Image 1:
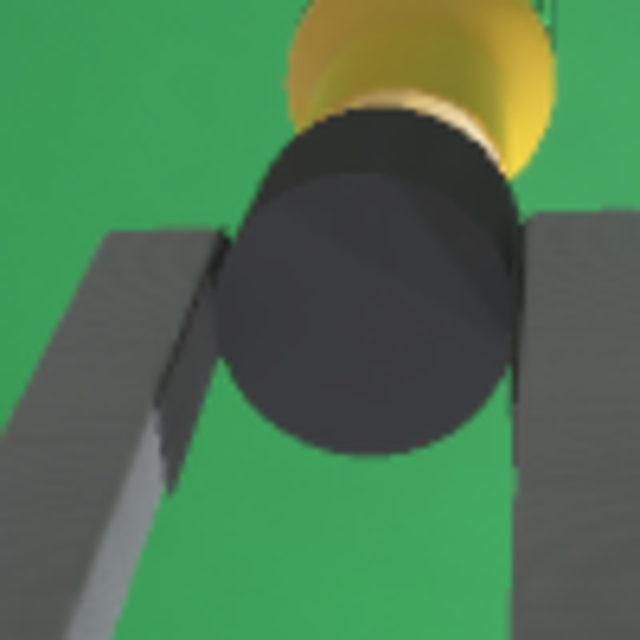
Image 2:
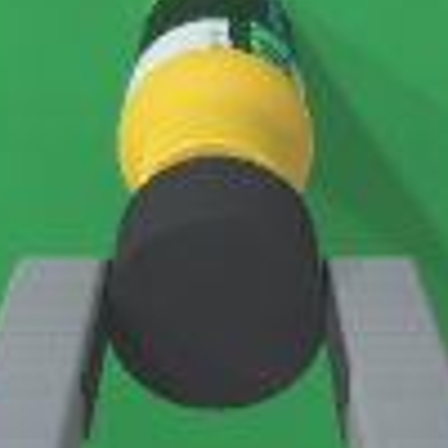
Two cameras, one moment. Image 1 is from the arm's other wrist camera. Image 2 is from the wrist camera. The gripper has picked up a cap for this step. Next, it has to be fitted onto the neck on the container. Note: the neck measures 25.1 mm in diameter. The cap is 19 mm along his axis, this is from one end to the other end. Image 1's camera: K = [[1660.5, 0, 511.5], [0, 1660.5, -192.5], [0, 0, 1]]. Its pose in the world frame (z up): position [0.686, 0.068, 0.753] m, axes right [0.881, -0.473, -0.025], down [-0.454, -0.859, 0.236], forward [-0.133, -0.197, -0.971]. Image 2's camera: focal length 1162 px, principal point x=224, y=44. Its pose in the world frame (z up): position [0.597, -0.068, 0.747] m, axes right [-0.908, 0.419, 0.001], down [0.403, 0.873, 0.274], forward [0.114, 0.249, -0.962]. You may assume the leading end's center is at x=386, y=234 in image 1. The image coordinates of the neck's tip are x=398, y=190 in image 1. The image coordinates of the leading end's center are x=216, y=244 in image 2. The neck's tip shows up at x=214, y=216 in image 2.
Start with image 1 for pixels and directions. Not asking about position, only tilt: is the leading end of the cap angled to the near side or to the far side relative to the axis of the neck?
far side

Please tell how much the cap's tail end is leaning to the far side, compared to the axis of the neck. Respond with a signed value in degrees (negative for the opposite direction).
-4
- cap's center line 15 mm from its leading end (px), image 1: x=369, y=297
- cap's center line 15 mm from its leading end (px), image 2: x=216, y=301
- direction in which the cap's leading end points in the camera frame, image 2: [0.00, -0.34, 0.94]
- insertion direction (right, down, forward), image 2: [0.00, -0.27, 0.96]
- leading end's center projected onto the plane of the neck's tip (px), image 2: x=217, y=215
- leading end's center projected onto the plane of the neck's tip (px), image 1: x=394, y=190
